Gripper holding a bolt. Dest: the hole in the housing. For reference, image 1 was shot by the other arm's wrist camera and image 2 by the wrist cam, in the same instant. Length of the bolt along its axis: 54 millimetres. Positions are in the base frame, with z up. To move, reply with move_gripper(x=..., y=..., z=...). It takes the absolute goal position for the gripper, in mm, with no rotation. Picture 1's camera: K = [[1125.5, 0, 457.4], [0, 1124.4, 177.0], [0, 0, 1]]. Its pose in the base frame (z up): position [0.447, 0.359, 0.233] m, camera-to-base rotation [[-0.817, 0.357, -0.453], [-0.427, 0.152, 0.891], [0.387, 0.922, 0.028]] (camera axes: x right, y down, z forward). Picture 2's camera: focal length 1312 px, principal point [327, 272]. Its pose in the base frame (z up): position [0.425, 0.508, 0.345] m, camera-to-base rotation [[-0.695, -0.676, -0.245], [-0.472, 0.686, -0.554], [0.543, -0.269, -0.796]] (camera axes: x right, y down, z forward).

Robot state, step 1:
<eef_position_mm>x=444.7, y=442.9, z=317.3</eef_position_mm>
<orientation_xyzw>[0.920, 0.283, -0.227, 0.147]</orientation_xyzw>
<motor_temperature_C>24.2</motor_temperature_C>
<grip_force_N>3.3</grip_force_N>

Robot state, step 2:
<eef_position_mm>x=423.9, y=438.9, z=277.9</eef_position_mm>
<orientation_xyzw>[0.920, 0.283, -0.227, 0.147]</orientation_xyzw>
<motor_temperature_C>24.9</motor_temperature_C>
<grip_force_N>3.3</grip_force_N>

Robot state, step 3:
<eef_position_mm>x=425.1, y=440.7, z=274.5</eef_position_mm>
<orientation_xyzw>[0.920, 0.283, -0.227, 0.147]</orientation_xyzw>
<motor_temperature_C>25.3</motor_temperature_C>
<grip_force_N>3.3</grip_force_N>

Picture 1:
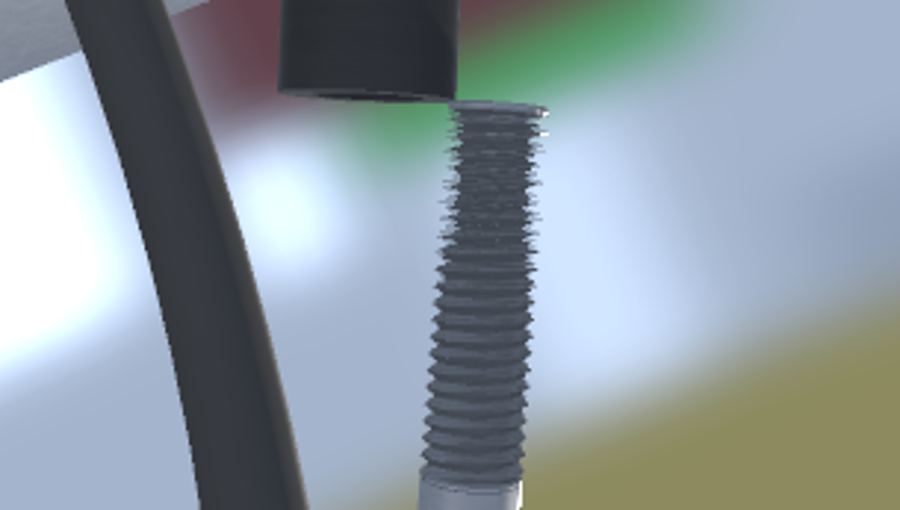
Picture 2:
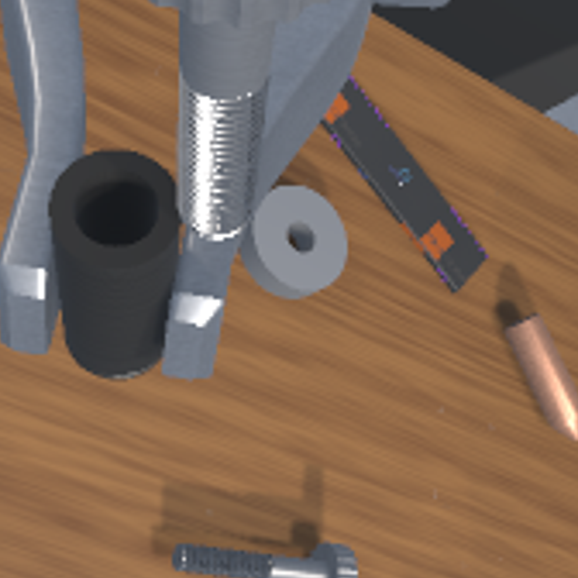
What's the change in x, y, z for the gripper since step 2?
x=1.2, y=1.8, z=-3.4
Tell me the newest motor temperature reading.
25.3 C
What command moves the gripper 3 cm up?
move_gripper(x=425.1, y=440.7, z=304.5)
